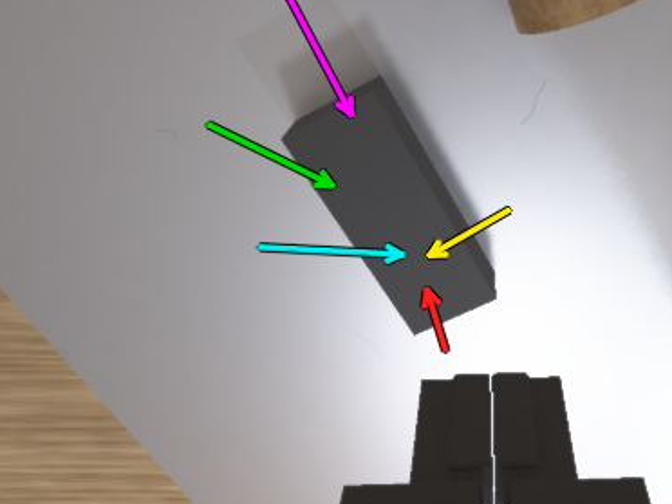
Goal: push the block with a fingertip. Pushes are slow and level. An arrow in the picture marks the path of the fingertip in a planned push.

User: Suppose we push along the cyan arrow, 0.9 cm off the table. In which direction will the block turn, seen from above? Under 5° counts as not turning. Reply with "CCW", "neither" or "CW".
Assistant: CCW
